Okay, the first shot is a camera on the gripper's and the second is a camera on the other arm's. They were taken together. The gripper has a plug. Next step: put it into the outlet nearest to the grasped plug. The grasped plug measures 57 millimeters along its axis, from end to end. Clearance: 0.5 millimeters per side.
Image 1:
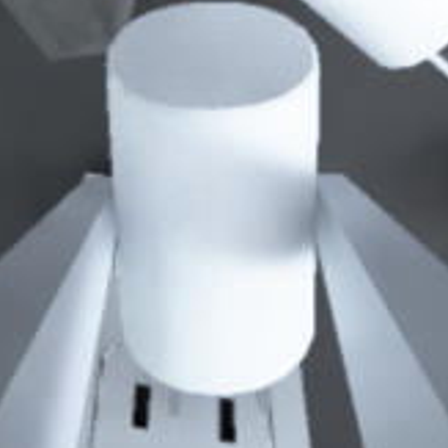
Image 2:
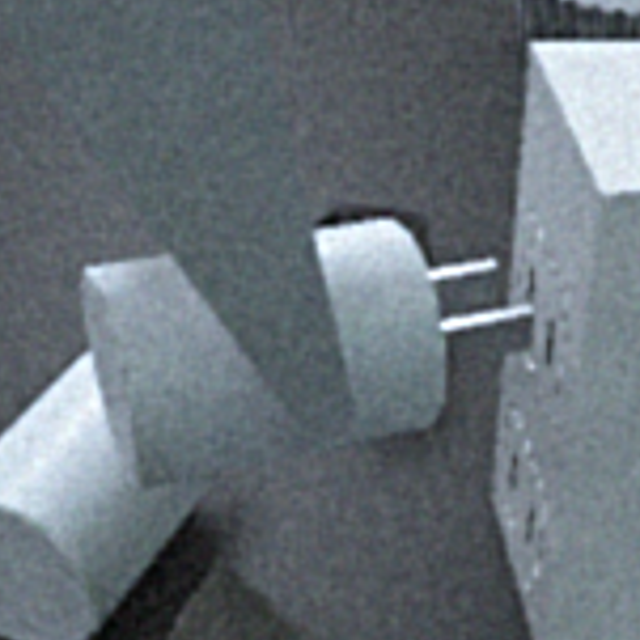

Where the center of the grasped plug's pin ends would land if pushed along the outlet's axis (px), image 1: (214, 411)

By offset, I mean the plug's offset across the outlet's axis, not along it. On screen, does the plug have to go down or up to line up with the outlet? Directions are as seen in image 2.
Down

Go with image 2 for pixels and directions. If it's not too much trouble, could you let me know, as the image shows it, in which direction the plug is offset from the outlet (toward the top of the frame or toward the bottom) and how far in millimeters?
Toward the top of the frame, 1.7 mm

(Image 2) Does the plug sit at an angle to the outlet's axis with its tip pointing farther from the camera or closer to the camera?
Farther
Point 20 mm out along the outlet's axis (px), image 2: (397, 322)

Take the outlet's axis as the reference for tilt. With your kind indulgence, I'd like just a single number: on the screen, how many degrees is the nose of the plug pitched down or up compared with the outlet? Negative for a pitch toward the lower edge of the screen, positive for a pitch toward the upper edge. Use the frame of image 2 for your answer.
+7°

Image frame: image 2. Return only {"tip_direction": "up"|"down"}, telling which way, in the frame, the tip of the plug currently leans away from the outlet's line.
{"tip_direction": "up"}

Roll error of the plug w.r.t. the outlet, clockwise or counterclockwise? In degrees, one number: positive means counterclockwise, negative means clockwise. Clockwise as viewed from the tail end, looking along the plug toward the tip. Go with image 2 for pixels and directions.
2
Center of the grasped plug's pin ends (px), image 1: (218, 397)
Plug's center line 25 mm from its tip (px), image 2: (345, 336)

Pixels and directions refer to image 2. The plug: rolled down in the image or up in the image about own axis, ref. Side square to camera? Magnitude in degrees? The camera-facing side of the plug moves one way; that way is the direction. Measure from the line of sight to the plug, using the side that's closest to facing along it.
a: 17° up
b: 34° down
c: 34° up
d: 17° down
b
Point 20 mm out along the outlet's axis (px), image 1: (212, 304)
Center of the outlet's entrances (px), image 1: (184, 413)
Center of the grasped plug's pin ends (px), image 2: (514, 304)

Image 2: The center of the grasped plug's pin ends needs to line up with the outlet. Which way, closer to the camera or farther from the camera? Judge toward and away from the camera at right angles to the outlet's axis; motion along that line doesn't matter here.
Closer

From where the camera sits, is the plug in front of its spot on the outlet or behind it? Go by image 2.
behind
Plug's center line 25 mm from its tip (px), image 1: (215, 256)
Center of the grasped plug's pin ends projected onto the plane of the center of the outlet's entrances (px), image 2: (532, 303)
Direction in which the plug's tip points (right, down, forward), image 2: [0.90, -0.24, 0.37]
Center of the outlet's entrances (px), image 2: (540, 315)
